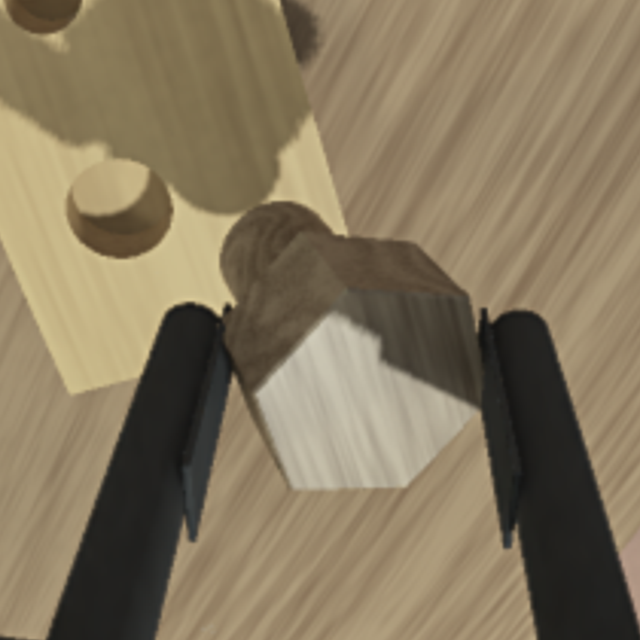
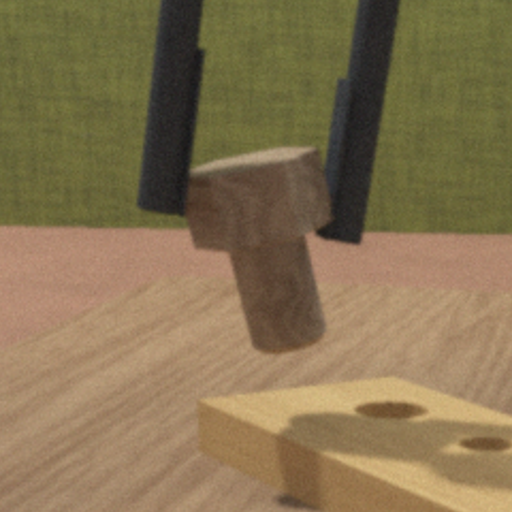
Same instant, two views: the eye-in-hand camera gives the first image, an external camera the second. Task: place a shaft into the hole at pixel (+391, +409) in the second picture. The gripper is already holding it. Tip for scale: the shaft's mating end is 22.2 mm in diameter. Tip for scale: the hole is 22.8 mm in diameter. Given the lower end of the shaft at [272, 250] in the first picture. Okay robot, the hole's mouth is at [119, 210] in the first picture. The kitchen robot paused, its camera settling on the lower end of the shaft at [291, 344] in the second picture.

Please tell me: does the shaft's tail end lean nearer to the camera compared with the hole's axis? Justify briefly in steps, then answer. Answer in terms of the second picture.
If it were straight, the shaft would be seen about 79° from end-on
It's seen about 77° from end-on
Its tail end leans 79 - 77 = 2° nearer to the camera, so its leading end points further from the camera
=> yes
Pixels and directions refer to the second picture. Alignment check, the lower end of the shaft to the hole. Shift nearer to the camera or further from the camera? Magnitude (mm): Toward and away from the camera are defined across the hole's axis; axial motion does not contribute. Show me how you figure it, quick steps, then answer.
The second picture: leading end at [291, 344], hole at [391, 409]
The first picture: leading end at [272, 250], hole at [119, 210]
Let g be the gap along the axis, d the offset away from the second picture's camera, and s the offset to the right in the second picture
s ≈ -29.6 mm
In the second picture it looks 18.4 mm out along the axis: 0.97 g + 0.23 d + 0.01 s = 18.4
In the first picture it looks 3.2 mm out along the axis: 0.4 g + 0.91 d - 0.07 s = 3.2
Solving: g = 21.2 mm, d = -8.1 mm
=> further, 8.1 mm
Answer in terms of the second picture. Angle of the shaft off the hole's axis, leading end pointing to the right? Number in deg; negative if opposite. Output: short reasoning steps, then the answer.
Leading end at [291, 344]
50 mm back along its center line: [249, 171]
If it were straight, that would be at [288, 166]
The difference has a component of 39.4 px to the left
At about 3.63 px/mm, that's 39.4 / 3.63 = 10.9 mm
Its tail end leans asin(10.9 / 50) = 13° that way, so its leading end points to the right
=> 13
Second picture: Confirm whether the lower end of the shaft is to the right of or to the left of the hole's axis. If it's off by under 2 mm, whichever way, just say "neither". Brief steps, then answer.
Leading end at [291, 344], hole at [391, 409]
Gap along the axis ≈ 21.0 mm
Pushed straight in, it lands at [292, 415]
Its miss has a component of 99.3 px to the left
Scale that way ≈ 3.36 px/mm
Offset = 99.3 / 3.36 = 29.6 mm
=> left
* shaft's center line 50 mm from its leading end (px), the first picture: [372, 388]
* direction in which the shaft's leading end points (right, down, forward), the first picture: [-0.35, -0.28, 0.89]
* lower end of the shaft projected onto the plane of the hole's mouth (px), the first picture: [265, 207]
